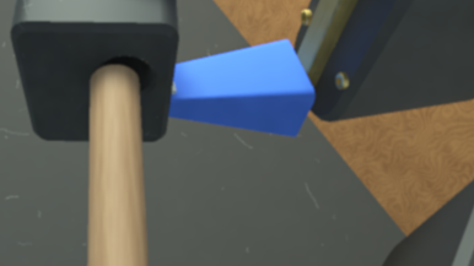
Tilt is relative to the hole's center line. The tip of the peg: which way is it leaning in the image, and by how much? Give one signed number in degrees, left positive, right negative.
2°
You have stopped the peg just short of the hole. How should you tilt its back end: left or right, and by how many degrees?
Left, 2°
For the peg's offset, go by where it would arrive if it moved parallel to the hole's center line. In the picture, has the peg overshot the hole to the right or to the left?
It has overshot to the left.
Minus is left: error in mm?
-2.4 mm
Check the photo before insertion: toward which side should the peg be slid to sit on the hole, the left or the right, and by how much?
The right, 2.4 mm
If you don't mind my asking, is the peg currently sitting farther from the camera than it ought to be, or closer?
closer
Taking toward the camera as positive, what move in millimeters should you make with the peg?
-2.7 mm
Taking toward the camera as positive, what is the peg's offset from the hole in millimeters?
2.7 mm
